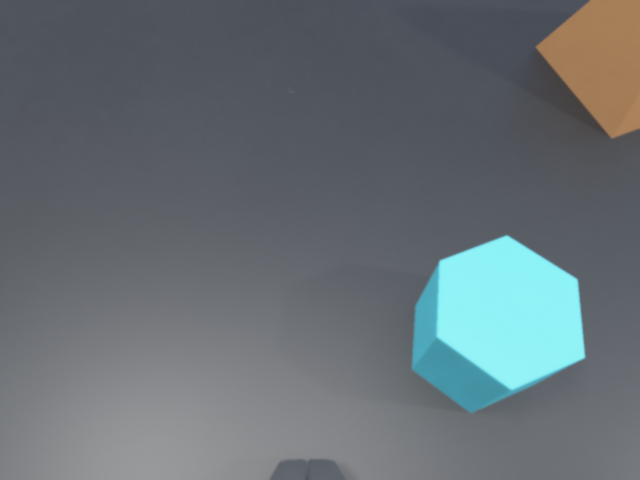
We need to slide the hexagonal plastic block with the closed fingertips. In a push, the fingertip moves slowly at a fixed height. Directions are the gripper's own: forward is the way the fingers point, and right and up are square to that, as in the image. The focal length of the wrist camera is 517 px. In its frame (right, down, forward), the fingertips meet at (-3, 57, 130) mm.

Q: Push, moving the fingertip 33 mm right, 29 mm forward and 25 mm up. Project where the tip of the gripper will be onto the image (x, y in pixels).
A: (420, 319)

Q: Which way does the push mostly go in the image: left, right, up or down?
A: up

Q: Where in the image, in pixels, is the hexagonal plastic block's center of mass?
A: (488, 328)

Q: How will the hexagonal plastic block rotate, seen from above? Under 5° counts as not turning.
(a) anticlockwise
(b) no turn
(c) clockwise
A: c

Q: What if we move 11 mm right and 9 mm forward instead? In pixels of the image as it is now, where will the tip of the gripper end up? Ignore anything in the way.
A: (346, 438)
